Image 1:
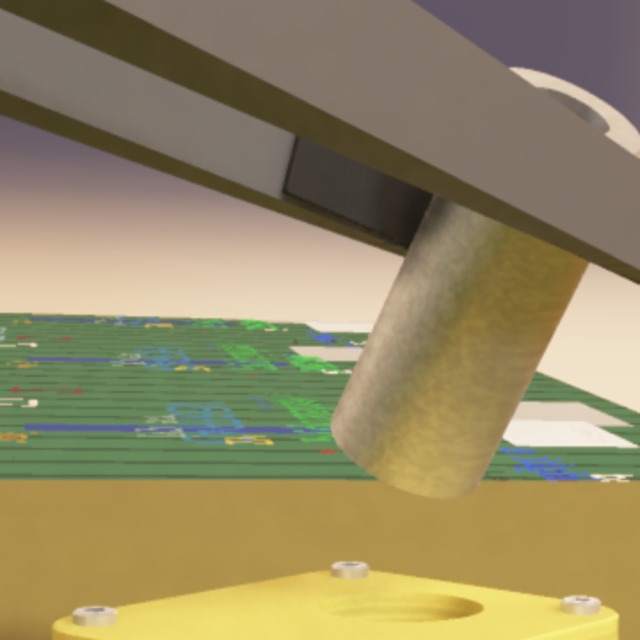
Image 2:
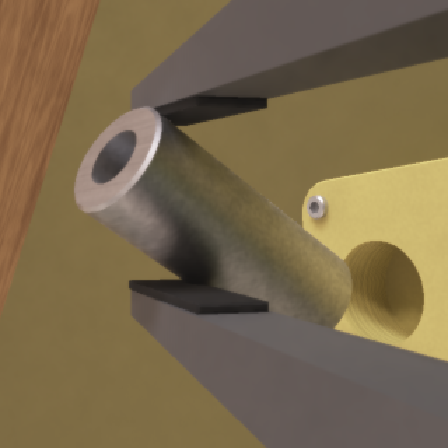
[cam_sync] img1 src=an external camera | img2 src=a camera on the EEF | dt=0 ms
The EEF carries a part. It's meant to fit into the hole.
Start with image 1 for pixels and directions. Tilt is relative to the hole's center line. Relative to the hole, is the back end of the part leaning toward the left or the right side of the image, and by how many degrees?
Toward the right side, 21 degrees

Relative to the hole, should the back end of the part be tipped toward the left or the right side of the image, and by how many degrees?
Toward the left side, 21 degrees

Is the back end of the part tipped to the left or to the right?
right

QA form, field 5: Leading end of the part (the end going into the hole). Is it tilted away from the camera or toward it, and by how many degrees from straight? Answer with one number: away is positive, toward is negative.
23°
